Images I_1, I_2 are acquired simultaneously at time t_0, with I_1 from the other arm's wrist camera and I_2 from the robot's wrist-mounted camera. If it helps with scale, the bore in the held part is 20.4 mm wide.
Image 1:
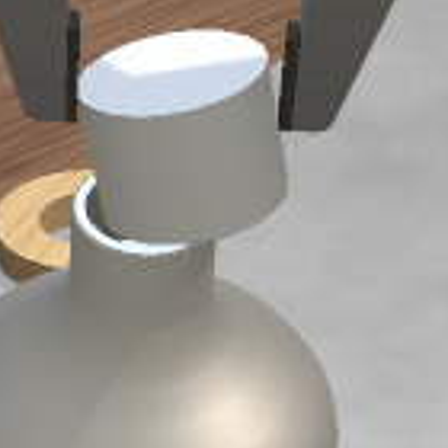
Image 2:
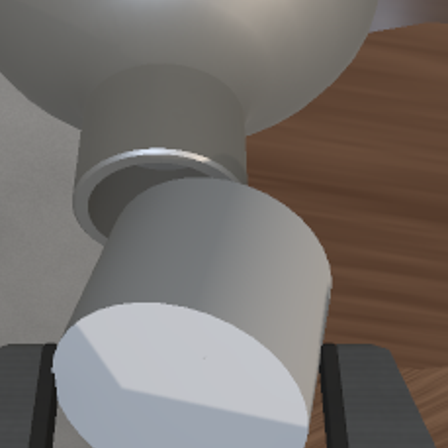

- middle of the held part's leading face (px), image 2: (218, 267)
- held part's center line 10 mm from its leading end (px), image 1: (183, 129)
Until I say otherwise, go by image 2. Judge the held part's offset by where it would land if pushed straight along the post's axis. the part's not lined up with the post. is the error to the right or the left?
to the right
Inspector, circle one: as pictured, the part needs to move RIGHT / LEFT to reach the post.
Left
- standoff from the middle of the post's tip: 4.7 mm
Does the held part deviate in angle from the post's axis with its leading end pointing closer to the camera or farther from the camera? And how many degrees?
12° farther
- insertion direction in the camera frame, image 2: [0.01, -0.66, 0.75]
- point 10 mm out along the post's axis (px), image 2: (156, 290)
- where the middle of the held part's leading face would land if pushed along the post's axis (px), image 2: (218, 231)
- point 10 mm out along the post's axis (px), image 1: (149, 147)
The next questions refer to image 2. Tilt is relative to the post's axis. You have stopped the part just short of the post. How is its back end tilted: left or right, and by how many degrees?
Left, 13°
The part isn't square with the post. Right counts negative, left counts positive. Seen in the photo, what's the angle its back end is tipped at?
13°
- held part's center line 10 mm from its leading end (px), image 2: (197, 337)
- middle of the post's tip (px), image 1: (145, 207)
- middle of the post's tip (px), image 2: (160, 210)
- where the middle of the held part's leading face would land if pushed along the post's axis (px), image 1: (194, 227)
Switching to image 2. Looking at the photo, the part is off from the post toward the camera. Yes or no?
No
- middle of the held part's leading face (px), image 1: (196, 199)
